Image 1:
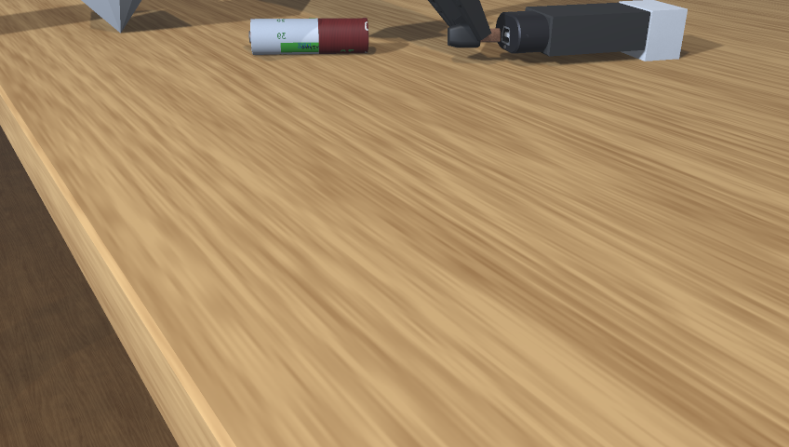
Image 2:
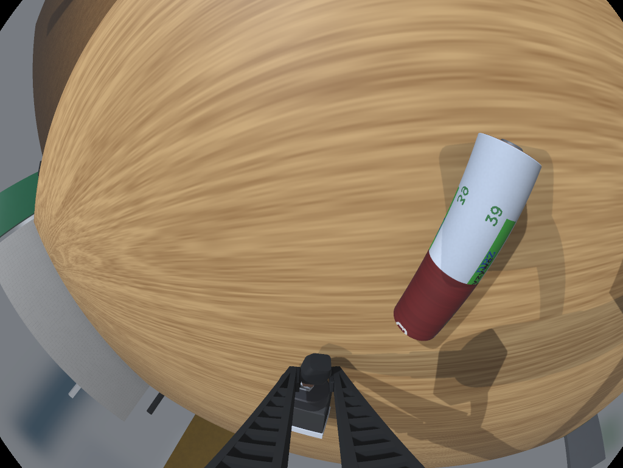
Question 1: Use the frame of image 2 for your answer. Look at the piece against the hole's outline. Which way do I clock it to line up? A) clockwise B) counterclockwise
A
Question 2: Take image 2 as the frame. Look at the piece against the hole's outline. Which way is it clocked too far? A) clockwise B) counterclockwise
B
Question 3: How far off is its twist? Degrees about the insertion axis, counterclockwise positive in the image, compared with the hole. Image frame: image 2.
+15.7
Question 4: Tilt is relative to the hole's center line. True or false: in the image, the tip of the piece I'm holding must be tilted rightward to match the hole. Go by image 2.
True
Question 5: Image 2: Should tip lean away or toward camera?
toward
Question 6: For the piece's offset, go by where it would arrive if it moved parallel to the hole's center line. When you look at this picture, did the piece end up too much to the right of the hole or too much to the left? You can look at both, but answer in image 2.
right
